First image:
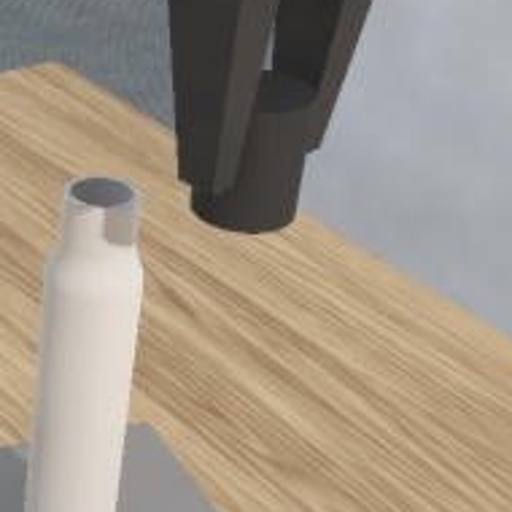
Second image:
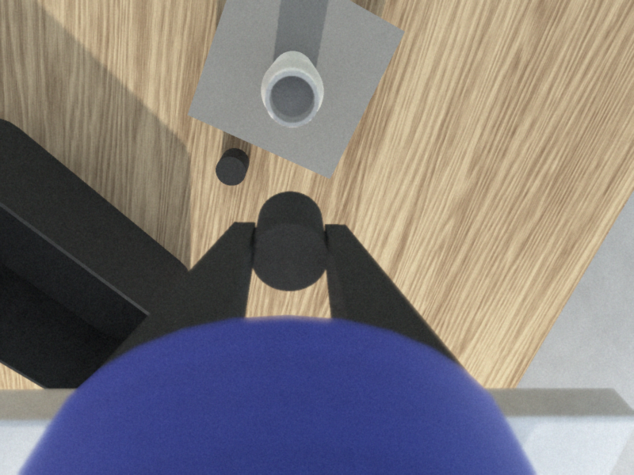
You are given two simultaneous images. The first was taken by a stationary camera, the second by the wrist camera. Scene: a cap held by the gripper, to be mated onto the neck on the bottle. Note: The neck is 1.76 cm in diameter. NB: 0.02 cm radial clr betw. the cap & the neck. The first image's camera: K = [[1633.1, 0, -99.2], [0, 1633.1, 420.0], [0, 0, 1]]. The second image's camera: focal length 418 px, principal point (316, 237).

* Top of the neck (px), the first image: (102, 192)
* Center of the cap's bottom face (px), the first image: (242, 209)
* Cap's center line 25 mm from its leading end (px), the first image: (260, 95)
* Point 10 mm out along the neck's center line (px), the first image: (106, 151)
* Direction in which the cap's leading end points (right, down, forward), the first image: [-0.02, 0.82, 0.57]
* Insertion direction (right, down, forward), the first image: [-0.02, 0.82, 0.57]
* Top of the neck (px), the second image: (292, 99)
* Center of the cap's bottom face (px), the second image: (290, 221)
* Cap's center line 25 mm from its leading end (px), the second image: (289, 256)
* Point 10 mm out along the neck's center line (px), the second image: (292, 104)
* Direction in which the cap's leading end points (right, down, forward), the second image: [-0.05, -0.43, 0.90]
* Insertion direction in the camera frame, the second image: [-0.05, -0.43, 0.90]
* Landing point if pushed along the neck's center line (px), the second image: (290, 209)
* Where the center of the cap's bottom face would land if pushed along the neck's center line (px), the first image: (234, 255)
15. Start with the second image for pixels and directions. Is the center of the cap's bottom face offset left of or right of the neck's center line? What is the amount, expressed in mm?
Left, 2 mm
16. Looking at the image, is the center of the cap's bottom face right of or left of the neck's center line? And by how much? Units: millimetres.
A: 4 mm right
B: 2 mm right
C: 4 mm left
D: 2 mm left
D
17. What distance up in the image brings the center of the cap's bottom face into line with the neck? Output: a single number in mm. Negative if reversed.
38
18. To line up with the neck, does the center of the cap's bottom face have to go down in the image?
No
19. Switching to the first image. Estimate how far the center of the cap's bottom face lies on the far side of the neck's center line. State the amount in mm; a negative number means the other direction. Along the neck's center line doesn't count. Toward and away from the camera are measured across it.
-23
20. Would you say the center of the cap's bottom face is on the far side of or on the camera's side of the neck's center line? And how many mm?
Camera's side, 23 mm
